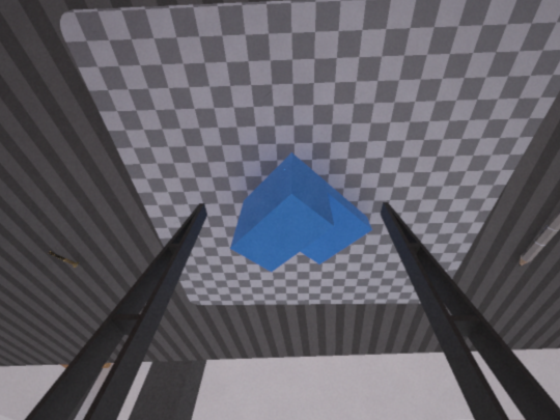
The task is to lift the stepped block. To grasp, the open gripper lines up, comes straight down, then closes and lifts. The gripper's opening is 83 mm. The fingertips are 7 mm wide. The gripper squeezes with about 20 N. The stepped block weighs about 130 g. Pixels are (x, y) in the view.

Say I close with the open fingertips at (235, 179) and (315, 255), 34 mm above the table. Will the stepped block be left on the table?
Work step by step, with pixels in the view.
Way in: clear.
The fingers overlap it by 18 mm from their tips.
Width at the pads: 35 mm
Once gripped, the pads press on it about 10° from head-on.
Weight: about 130 g
Center of mass: (296, 216), 14 mm horizontally from the middle of where it's gripped
The pads can hold that.
Answer: No
